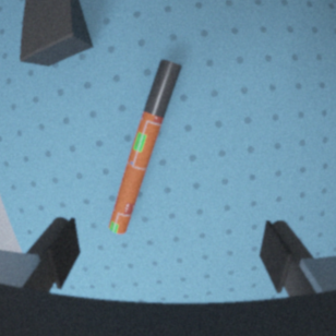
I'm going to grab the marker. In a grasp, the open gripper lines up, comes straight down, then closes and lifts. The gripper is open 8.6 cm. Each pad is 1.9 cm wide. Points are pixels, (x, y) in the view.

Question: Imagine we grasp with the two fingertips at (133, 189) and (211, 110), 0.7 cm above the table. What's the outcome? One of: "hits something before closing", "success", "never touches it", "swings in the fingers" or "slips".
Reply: hits something before closing
